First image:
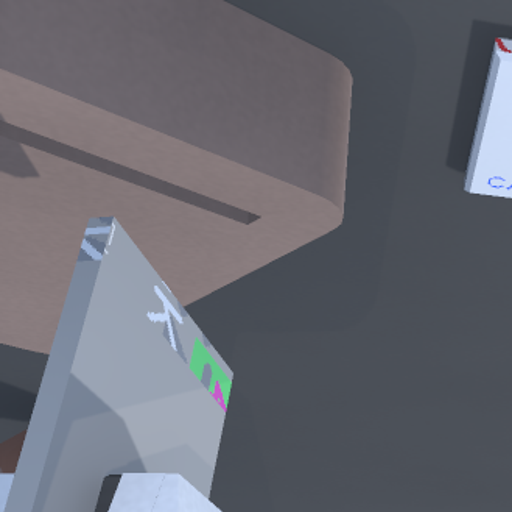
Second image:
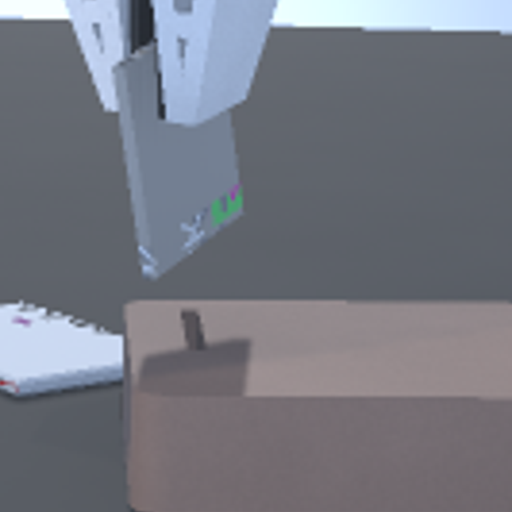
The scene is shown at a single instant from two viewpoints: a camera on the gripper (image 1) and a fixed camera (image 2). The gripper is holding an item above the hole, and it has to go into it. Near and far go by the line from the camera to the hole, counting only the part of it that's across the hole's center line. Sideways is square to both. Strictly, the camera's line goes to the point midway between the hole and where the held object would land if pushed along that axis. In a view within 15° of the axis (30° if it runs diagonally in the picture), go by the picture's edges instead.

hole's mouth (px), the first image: [131, 175]
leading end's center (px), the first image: [168, 300]
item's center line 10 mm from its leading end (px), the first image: [146, 389]
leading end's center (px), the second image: [194, 245]
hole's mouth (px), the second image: [192, 328]
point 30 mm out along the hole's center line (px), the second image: [199, 121]
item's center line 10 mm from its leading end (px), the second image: [185, 181]
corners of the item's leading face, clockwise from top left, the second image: [143, 278], [231, 212], [243, 214], [155, 280]
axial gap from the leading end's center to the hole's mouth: 0.0111 m
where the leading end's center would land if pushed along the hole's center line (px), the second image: [192, 321]
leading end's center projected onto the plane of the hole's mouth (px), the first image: [179, 194]

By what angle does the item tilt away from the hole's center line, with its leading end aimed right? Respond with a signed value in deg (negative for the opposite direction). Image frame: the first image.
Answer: 6

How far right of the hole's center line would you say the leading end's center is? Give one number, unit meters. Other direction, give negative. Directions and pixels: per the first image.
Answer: 0.0042

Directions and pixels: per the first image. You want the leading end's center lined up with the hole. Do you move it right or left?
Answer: left

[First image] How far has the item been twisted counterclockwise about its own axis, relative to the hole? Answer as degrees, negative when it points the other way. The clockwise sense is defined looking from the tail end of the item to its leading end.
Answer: -36

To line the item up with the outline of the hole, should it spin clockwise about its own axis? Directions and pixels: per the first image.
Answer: no

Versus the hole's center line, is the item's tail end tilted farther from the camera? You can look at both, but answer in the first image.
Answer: no

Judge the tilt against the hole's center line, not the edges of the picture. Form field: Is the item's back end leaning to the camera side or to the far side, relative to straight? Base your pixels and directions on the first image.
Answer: The back end leans 13° to the camera side.

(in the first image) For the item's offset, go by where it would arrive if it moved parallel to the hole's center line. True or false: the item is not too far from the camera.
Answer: False

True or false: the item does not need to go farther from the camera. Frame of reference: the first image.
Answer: True

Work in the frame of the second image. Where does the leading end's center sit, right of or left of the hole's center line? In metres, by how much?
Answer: 0.0001 m left

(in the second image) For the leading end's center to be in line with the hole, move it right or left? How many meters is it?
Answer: 0.0001 m right

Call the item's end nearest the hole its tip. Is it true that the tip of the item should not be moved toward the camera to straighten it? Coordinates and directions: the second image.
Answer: No

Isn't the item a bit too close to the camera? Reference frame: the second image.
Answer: No

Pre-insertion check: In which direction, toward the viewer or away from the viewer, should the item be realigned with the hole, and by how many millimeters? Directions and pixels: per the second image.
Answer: Toward the viewer, 4.6 mm

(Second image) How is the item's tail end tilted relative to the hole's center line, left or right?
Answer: left

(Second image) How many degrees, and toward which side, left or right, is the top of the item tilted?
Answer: 9 degrees, left
